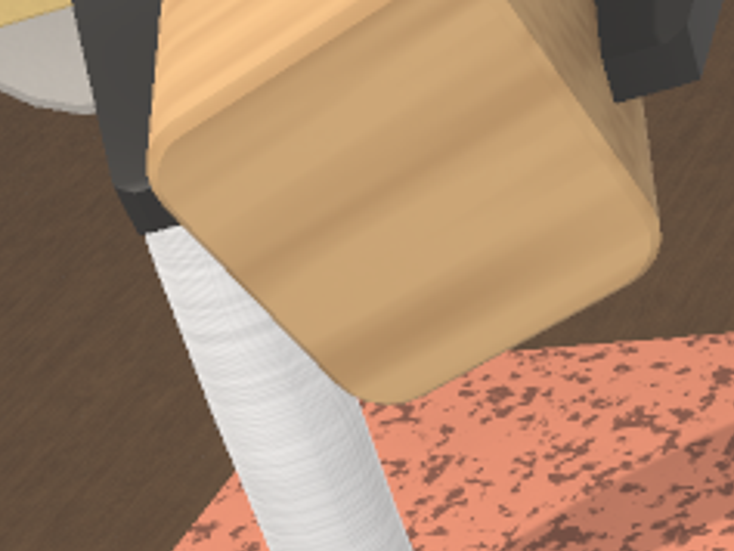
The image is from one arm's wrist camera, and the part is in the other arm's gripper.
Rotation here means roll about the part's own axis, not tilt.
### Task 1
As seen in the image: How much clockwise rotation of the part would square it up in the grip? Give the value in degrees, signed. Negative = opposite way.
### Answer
16
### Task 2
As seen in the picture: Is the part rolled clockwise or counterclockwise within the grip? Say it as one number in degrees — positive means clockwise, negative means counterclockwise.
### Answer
-16
